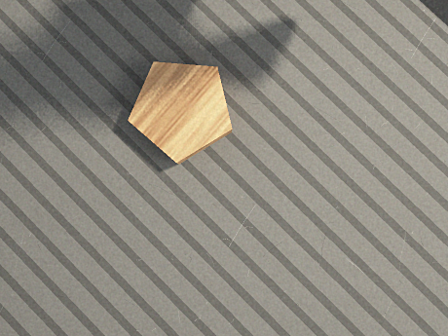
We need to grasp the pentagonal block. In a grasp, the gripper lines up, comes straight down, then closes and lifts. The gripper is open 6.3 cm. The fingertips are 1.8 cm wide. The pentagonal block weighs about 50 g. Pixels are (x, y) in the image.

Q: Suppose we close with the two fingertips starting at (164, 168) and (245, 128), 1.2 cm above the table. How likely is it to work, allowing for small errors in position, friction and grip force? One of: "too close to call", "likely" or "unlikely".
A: likely
